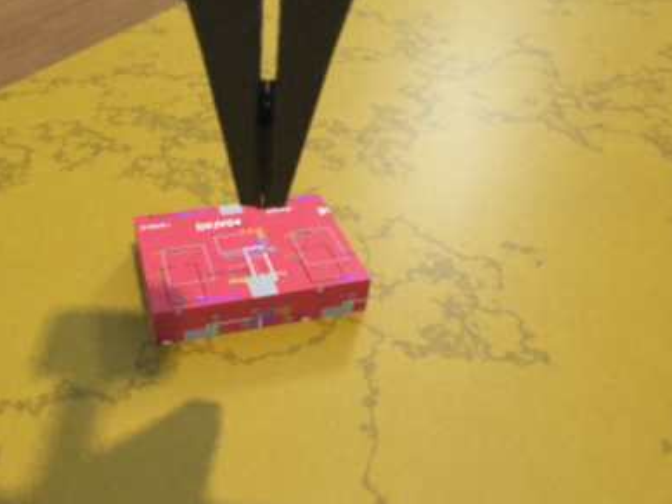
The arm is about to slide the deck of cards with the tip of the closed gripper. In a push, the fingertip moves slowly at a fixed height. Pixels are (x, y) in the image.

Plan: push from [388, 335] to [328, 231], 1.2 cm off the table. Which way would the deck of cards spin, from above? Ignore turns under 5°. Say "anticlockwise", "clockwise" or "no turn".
anticlockwise
